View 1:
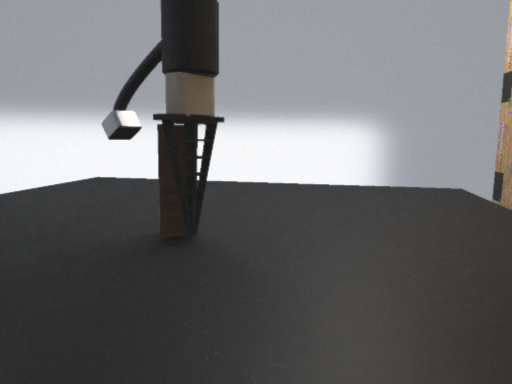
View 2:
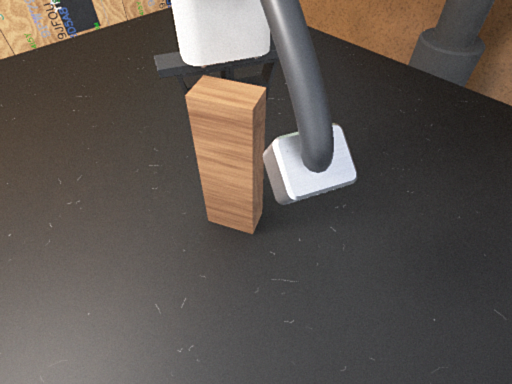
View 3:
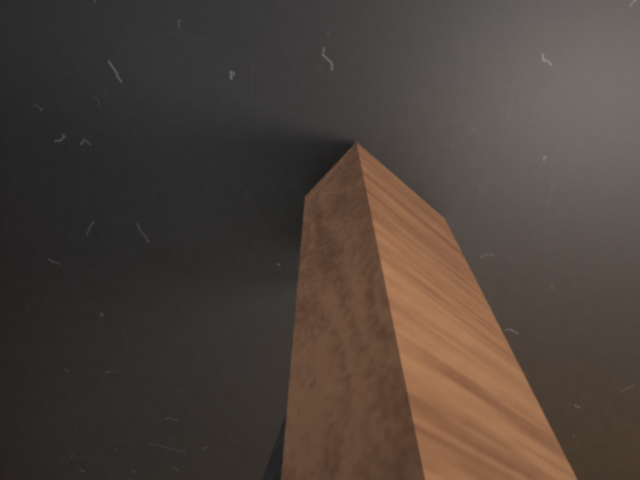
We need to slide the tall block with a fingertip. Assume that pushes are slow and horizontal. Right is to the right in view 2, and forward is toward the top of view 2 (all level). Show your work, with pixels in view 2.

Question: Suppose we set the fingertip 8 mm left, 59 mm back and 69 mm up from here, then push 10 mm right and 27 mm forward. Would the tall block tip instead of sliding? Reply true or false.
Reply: Center of mass: (231, 166)
Path: (213, 182) to (230, 153)
The push is 74 mm up, and the edge of the base is 12 mm past the center of mass.
Tipping takes table friction over about 0.2, and most tables have more.
Answer: true
